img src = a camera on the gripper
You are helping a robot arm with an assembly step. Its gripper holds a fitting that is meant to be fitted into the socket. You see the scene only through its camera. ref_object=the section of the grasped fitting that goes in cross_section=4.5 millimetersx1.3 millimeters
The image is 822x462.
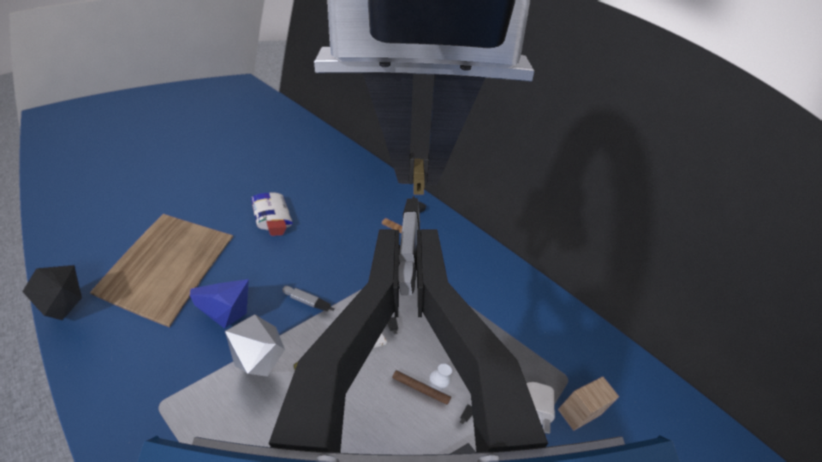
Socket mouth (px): (418, 187)
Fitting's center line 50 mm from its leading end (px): (407, 265)
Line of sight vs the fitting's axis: 28.3°
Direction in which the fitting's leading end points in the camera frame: [0.05, -0.54, 0.84]
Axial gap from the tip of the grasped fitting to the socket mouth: 17 mm
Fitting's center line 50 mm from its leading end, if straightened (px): (414, 273)
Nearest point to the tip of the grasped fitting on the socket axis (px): (419, 205)
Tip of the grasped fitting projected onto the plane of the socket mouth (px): (413, 181)

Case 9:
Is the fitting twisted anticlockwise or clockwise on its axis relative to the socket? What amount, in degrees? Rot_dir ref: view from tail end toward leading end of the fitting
Unclear from this view: probably between 13.0° clockwise and 18.0° anticlockwise. A closer look or another angle would help.

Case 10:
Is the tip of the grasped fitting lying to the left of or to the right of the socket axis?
Left

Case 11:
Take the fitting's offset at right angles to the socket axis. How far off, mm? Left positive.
2 mm

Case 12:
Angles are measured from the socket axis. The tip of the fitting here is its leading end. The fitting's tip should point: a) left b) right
a

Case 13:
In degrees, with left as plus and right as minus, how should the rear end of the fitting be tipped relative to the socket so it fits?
-2.7°

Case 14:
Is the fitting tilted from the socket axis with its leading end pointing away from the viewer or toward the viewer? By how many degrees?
Away, 4.5°

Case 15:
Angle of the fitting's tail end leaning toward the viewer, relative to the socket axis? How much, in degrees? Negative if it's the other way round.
4.5

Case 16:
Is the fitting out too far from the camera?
No

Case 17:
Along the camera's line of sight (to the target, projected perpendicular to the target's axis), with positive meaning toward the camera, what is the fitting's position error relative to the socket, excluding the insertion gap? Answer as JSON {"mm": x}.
{"mm": 3}

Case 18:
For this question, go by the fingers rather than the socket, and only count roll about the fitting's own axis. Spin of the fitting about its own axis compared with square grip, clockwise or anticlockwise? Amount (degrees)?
Unclear from this view: somewhere between 15.0° clockwise and 16.0° anticlockwise. I'd look again from closer, or from another side.
